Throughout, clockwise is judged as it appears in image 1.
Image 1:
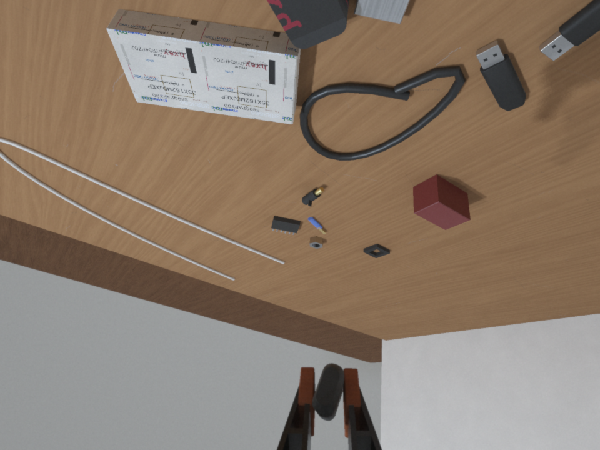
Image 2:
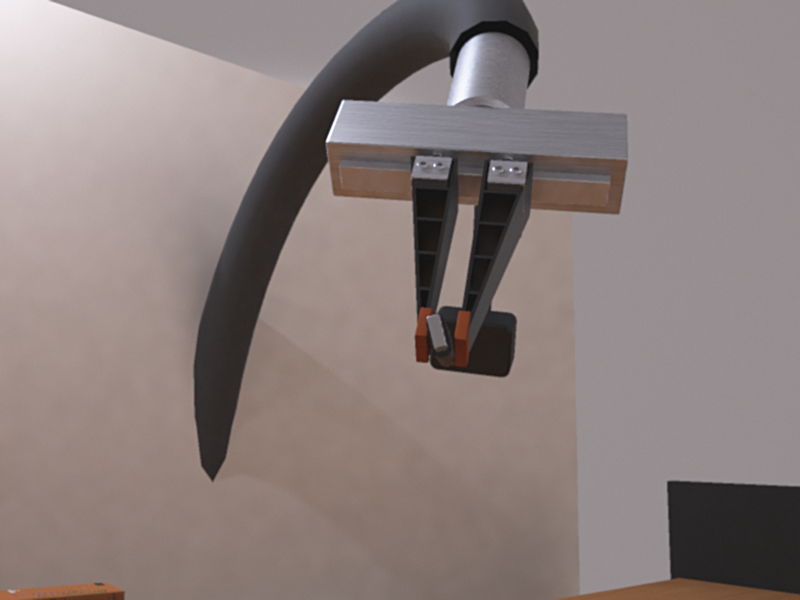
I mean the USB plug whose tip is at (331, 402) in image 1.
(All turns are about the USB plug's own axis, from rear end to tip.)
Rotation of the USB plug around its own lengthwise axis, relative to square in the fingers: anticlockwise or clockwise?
clockwise
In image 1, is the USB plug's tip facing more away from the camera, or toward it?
away
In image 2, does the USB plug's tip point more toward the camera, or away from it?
toward
